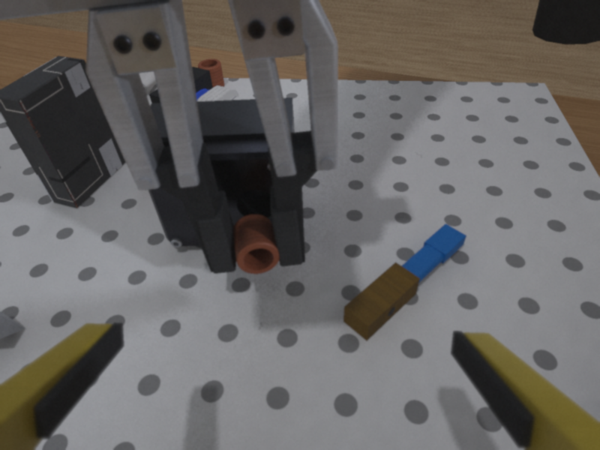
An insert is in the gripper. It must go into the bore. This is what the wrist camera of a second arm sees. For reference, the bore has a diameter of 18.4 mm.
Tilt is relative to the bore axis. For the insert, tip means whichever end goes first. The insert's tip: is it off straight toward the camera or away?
Away, by 6°.
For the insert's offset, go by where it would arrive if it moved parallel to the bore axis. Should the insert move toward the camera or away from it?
toward
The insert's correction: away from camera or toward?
Toward the camera.
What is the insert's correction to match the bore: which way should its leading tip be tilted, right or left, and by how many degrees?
Right, 11 degrees
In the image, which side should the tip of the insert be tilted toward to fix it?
Right
